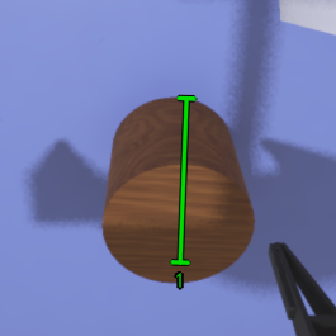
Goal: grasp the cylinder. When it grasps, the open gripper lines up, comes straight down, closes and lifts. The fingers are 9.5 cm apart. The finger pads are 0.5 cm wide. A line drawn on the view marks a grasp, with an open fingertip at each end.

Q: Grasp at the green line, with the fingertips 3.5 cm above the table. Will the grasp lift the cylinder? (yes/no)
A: yes
